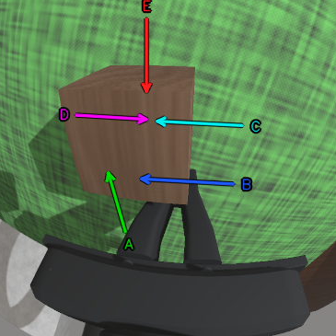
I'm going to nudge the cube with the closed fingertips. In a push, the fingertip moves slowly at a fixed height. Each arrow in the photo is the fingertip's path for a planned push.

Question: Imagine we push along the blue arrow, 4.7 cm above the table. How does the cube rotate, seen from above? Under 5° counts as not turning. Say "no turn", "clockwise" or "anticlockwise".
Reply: clockwise
